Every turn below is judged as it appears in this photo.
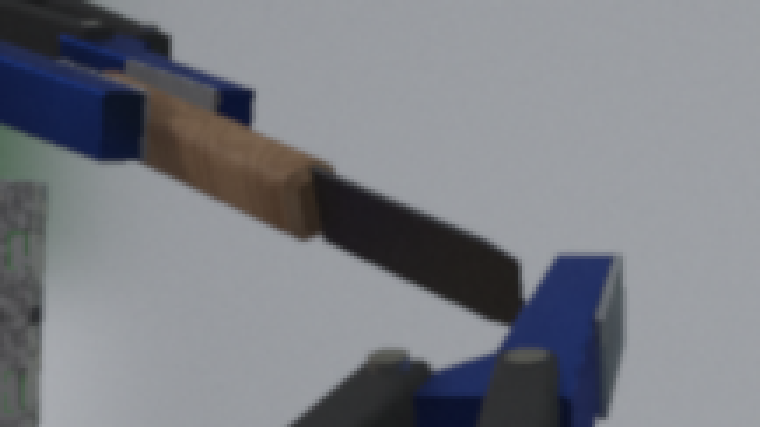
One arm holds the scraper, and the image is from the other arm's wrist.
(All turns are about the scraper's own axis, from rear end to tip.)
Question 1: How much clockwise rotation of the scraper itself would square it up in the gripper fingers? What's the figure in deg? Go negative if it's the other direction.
18
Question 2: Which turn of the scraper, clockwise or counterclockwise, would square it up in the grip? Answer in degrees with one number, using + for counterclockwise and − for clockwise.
-18
